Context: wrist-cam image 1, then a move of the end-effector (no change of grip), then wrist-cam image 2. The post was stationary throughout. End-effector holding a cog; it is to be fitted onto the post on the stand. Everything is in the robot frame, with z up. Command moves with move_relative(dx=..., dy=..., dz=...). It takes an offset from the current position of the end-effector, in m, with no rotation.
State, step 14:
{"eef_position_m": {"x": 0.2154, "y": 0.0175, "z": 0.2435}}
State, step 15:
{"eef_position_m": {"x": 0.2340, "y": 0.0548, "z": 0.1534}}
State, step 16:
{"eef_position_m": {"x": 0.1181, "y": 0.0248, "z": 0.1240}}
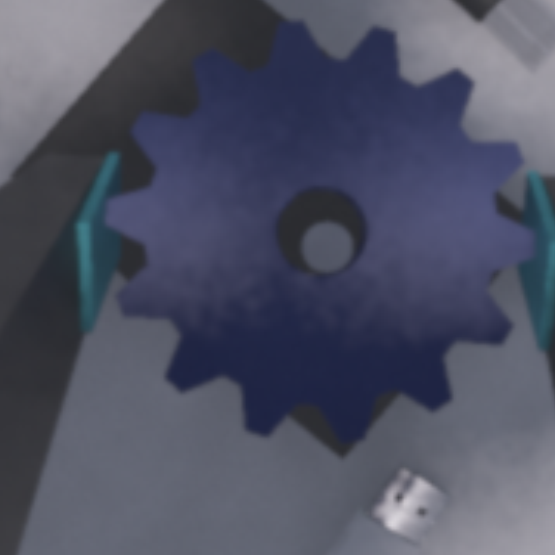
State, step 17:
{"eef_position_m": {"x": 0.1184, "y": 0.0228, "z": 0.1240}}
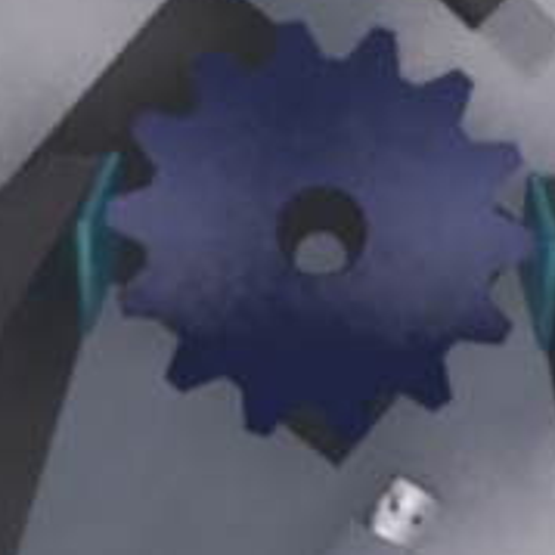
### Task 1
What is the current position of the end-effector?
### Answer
{"x": 0.1184, "y": 0.0228, "z": 0.1240}
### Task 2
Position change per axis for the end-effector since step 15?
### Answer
{"x": -0.1156, "y": -0.0320, "z": -0.0294}
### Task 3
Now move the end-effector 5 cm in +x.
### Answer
move_relative(dx=0.0500, dy=0.0000, dz=0.0000)
